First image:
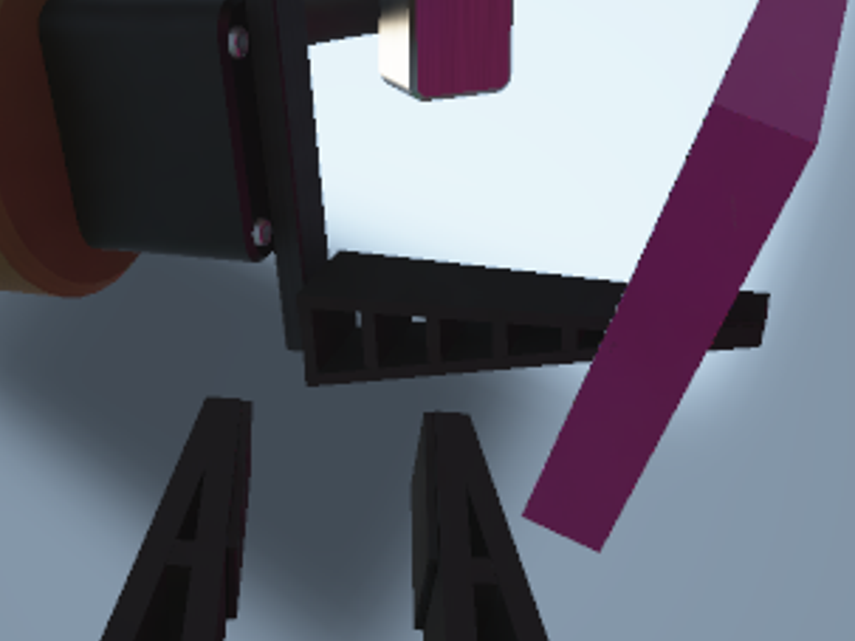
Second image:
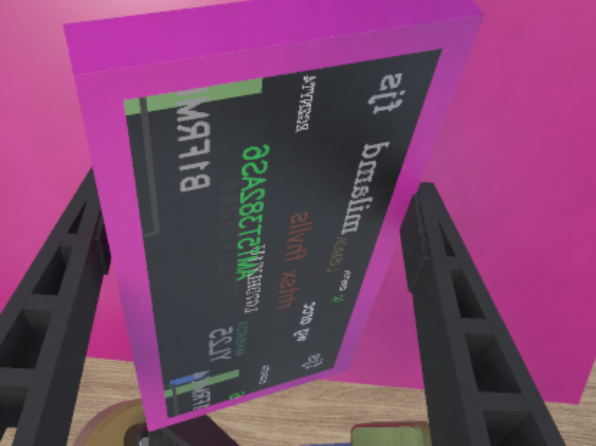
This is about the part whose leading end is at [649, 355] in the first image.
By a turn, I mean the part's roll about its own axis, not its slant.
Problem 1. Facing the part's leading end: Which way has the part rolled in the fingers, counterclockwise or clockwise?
clockwise
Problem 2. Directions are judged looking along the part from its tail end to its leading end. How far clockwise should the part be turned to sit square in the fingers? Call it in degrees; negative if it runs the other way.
+20
